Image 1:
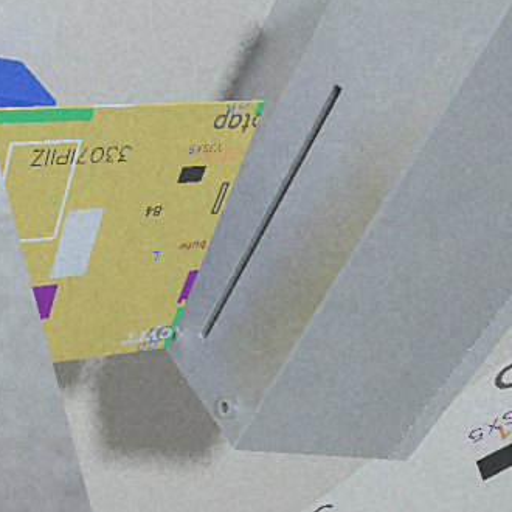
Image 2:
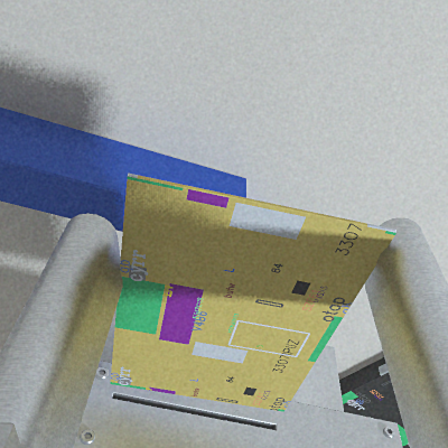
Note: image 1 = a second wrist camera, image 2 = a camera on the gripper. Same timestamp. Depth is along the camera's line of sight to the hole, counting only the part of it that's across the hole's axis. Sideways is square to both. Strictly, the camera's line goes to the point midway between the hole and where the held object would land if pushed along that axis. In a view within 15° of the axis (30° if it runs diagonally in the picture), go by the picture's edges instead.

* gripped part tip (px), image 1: (211, 236)
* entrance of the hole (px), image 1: (263, 223)
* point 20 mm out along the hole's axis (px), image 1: (171, 209)
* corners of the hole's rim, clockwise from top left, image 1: (332, 86), (340, 90), (204, 339), (200, 333)
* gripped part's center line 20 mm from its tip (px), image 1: (116, 244)
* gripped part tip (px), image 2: (199, 397)
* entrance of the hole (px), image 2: (198, 411)
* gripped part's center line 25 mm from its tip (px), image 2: (213, 357)
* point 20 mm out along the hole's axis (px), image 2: (218, 377)
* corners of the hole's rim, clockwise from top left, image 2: (114, 392), (275, 424), (275, 429), (113, 398)
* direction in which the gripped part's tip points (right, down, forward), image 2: [-0.23, 0.64, 0.74]
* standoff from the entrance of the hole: 11.2 mm
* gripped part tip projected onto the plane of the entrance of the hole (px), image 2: (188, 416)
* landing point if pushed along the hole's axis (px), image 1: (262, 243)
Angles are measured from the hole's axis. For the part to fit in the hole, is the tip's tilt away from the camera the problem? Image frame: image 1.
Yes
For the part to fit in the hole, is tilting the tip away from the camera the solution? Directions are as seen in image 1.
No
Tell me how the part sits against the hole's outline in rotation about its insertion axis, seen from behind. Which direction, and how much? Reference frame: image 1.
Clockwise, 2 degrees
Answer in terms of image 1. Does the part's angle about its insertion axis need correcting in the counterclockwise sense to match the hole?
Yes.
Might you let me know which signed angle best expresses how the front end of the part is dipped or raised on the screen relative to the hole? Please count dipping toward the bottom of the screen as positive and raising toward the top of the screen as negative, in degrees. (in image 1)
-11°
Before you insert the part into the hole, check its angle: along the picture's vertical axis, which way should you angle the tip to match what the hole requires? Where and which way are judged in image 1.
Down
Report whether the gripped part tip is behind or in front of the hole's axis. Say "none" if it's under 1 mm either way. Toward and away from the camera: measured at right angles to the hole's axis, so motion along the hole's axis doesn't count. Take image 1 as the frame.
none
